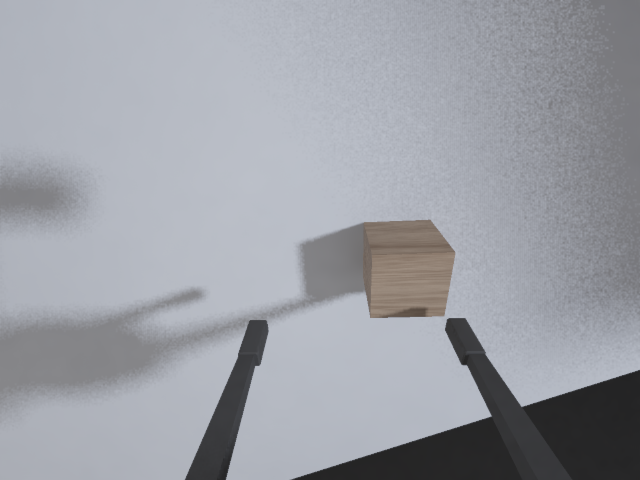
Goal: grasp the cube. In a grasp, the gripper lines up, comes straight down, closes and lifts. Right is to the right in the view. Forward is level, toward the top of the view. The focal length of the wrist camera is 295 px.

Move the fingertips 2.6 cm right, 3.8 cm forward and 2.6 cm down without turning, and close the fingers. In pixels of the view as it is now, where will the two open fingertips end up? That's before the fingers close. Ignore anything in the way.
(325, 228) and (498, 224)

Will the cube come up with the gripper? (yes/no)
no
